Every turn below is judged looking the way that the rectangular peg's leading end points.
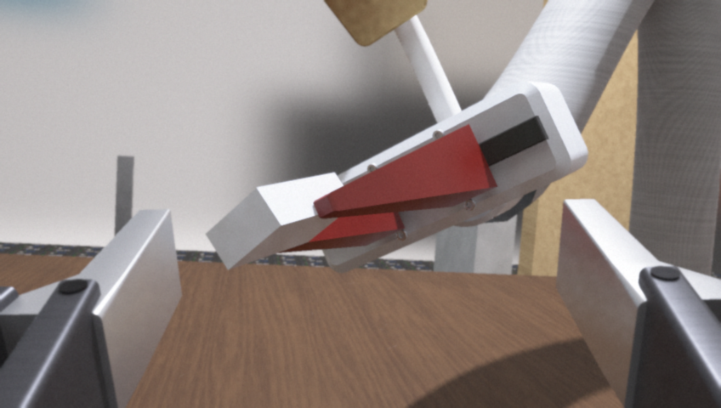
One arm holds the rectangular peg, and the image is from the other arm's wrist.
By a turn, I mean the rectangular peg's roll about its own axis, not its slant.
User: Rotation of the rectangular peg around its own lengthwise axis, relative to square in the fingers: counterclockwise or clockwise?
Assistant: clockwise
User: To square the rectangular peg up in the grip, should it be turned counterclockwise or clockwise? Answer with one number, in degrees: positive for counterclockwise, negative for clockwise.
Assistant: 12
